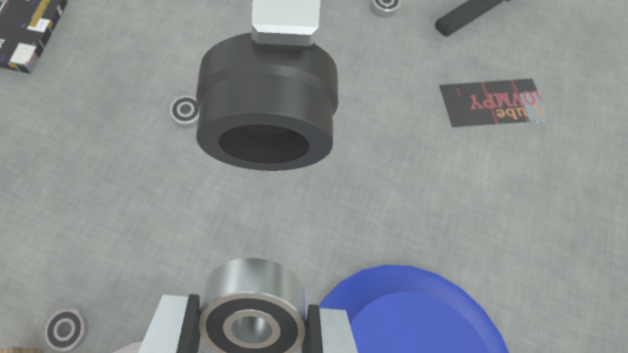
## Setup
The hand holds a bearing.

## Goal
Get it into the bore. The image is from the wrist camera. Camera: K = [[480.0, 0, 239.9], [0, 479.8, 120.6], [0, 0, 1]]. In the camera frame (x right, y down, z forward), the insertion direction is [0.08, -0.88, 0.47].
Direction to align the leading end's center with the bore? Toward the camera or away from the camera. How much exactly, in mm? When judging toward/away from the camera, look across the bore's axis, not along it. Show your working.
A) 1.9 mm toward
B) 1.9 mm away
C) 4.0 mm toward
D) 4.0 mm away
Leading end at x=253, y=294, bore at x=263, y=145
Gap along the axis ≈ 37.0 mm
Pushed straight in, it lands at x=262, y=151
Its miss has a component of 6.3 px away from the camera
Scale that way ≈ 1.56 px/mm
Offset = 6.3 / 1.56 = 4.0 mm
=> C
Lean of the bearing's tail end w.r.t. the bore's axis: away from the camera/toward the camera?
Toward
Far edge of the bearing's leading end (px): x=251, y=328
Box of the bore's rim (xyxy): [218, 124, 309, 163]
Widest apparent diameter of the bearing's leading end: 101 px
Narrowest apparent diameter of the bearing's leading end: 69 px
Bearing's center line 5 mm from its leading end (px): x=252, y=312
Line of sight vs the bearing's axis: 49°
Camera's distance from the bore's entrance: 12.7 cm
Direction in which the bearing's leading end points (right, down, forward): [0.08, -0.49, 0.87]
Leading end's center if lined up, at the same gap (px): x=254, y=292
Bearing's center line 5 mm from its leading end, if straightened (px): x=252, y=317
